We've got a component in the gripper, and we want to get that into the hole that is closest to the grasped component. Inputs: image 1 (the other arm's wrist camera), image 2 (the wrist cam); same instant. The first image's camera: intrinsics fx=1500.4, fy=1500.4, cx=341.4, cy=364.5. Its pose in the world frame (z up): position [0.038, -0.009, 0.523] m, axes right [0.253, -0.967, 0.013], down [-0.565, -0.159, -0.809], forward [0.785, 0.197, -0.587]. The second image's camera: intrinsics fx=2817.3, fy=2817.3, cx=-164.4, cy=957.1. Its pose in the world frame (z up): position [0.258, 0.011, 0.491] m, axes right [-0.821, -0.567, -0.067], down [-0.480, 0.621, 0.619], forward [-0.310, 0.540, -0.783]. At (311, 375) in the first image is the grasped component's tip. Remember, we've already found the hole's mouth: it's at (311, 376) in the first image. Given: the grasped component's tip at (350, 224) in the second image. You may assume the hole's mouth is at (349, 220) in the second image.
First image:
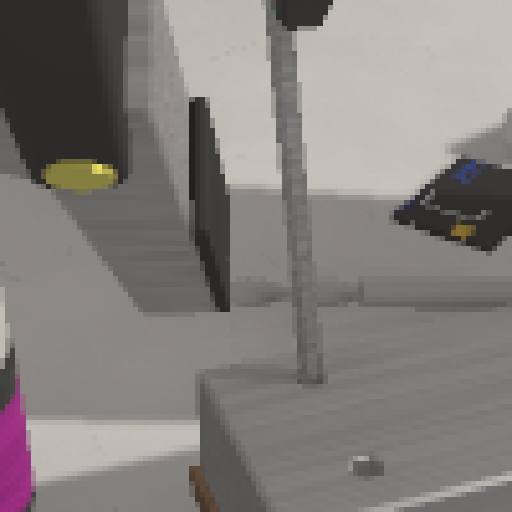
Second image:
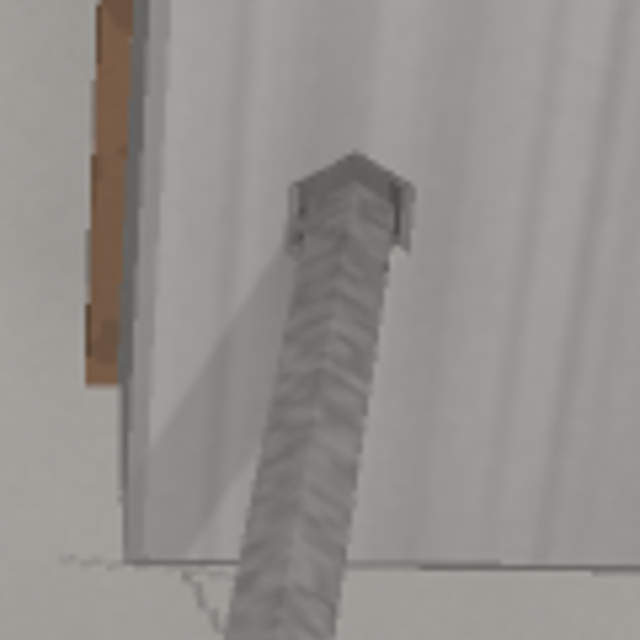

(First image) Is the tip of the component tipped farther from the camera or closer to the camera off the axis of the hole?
closer
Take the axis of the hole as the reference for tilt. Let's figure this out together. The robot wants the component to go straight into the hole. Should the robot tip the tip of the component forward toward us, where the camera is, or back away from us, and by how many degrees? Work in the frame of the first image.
Back away from us, 7 degrees.
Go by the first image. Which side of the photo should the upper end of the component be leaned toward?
The right.
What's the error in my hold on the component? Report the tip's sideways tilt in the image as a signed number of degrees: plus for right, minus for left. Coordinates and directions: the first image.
5°
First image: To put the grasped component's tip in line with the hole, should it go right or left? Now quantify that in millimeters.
0 mm
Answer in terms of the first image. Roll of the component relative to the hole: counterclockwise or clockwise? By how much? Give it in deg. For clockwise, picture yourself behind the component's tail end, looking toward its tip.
1° clockwise
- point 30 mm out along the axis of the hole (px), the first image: (311, 210)
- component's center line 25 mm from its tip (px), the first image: (298, 228)
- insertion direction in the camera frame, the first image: [-0.01, 0.81, 0.59]
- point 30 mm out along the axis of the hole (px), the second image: (421, 614)
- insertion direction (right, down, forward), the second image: [0.07, -0.62, 0.78]
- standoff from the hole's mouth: 0 mm
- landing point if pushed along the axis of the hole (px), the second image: (350, 220)
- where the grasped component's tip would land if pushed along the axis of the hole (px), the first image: (311, 377)
